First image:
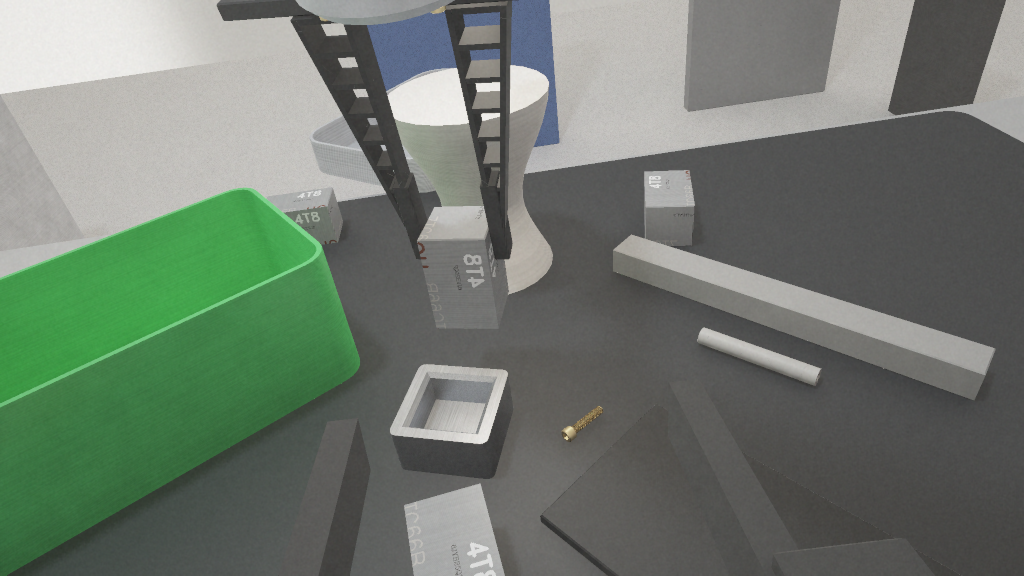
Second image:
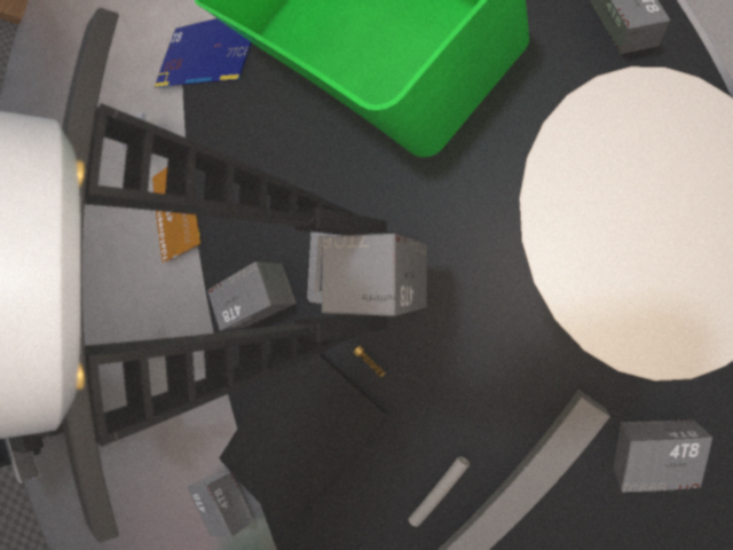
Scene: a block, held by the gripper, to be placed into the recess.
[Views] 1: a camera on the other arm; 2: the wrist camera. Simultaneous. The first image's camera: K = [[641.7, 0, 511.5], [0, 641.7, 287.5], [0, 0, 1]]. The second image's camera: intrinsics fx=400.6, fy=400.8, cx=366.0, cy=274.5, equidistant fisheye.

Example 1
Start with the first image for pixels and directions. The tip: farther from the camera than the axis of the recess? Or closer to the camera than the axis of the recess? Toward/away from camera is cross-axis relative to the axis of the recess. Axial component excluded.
Farther
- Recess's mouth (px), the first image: (450, 401)
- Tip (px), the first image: (474, 310)
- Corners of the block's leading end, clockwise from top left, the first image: (452, 292), (507, 292), (497, 329), (438, 328)
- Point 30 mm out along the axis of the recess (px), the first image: (438, 350)
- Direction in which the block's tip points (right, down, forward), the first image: [0.11, 0.81, 0.57]
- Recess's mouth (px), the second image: (342, 266)
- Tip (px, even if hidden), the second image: (397, 276)
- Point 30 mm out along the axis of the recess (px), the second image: (314, 264)
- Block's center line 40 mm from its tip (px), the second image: (364, 274)
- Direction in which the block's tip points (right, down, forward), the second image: [0.38, 0.01, 0.93]
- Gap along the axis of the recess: 20.2 mm
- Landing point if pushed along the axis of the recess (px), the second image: (409, 276)
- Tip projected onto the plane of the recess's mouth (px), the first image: (479, 342)
